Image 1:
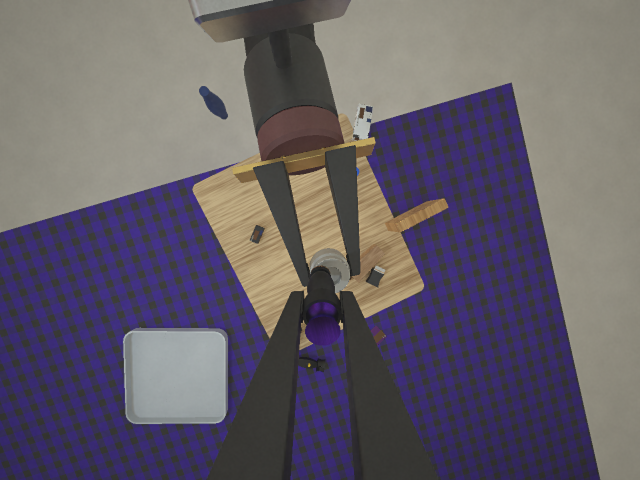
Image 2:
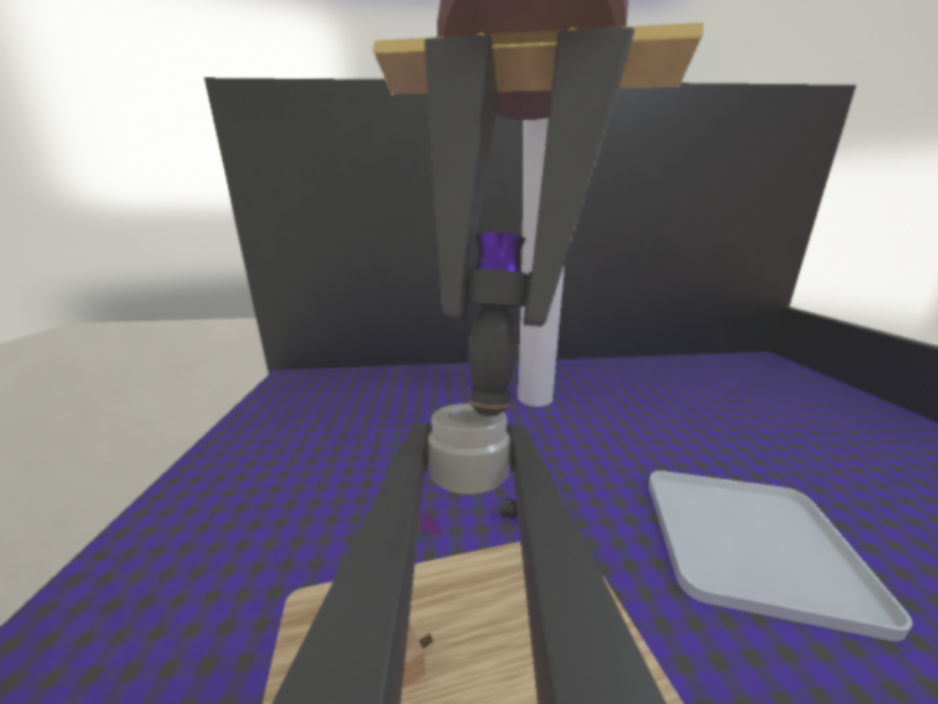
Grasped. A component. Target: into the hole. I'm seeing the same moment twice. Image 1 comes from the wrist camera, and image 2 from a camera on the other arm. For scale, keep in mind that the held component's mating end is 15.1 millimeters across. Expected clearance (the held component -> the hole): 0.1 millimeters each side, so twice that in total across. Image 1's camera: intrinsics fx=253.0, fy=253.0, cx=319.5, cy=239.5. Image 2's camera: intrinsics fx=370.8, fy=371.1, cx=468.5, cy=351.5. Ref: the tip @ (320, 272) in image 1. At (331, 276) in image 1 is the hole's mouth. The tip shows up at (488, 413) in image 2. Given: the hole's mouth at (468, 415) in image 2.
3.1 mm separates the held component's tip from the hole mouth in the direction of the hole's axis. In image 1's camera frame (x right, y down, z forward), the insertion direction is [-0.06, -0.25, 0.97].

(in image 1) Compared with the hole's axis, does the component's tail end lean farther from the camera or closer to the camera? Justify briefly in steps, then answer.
If it were straight, the component would be seen about 22° from end-on
It's seen about 28° from end-on
Its tail end leans 28 - 22 = 6° farther from the camera, so its tip points closer to the camera
=> farther

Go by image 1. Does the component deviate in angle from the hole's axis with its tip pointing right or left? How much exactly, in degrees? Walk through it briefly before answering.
Tip at (320, 272)
50 mm back along its center line: (322, 313)
If it were straight, that would be at (326, 305)
The difference has a component of 5.9 px left
At about 1.78 px/mm, that's 5.9 / 1.78 = 3.3 mm
Its tail end leans asin(3.3 / 50) = 4° that way, so its tip points right
=> right, 4°

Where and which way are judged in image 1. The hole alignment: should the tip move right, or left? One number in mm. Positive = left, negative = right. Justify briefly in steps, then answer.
Tip at (320, 272), hole at (331, 276)
Gap along the axis ≈ 3.1 mm
Pushed straight in, it lands at (320, 270)
Its miss has a component of 9.5 px left
Scale that way ≈ 1.3 px/mm
Offset = 9.5 / 1.3 = 7.3 mm
=> -7.3

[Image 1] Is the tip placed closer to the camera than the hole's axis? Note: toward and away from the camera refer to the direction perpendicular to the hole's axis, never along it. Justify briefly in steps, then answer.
Image 1: tip at (320, 272), hole at (331, 276)
Image 2: tip at (488, 413), hole at (468, 415)
Let g be the gap along the axis, d the offset away from image 1's camera, and s the offset to the right in image 1
s ≈ -7.3 mm
In image 1 it looks -5.4 mm out along the axis: 0.4 g + 0.92 d + 0.04 s = -5.4
In image 2 it looks 0.5 mm out along the axis: 0.94 g + 0.34 d = 0.5
Solving: g = 3.0 mm, d = -6.9 mm
=> yes
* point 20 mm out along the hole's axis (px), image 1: (334, 287)
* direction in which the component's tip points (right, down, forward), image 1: [-0.02, -0.35, 0.94]
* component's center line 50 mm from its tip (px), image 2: (497, 280)
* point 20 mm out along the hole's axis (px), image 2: (468, 366)
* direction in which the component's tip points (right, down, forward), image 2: [-0.07, 0.99, 0.09]
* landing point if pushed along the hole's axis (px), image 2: (488, 421)
